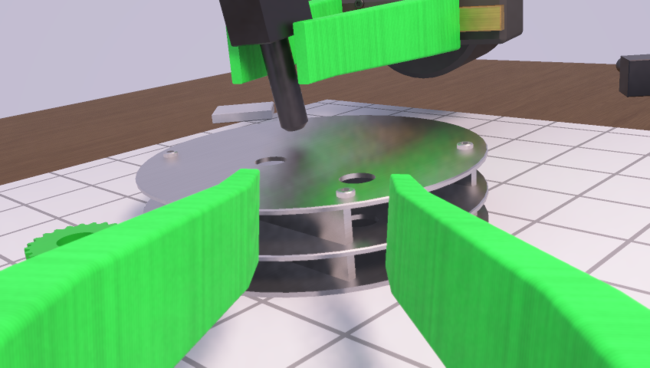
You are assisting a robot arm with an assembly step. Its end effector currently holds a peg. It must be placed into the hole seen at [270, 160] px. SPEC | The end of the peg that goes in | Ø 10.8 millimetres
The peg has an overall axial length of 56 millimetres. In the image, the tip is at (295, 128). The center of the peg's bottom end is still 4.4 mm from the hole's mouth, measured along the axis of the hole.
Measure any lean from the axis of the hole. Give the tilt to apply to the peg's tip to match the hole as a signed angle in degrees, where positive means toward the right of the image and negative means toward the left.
-8°
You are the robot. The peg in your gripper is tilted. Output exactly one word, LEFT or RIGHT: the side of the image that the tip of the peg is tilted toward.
RIGHT
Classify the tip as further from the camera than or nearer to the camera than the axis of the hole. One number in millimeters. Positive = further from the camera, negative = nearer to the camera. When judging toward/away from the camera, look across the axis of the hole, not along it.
27.9
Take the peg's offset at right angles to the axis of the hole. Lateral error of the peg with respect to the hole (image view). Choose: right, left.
Right
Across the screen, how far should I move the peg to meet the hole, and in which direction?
10.2 mm to the left
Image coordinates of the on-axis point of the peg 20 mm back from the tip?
(283, 77)
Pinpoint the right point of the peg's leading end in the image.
(304, 126)
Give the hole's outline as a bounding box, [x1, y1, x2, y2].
[254, 156, 286, 165]
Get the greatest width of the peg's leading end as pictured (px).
18
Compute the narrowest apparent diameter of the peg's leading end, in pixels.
4
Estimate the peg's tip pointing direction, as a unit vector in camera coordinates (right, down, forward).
[0.22, 0.92, 0.32]
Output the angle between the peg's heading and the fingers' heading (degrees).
96
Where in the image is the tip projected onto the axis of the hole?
(269, 148)
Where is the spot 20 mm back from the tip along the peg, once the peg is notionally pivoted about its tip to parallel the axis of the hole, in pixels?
(290, 76)
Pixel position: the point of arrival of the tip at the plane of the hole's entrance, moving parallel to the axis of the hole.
(296, 139)
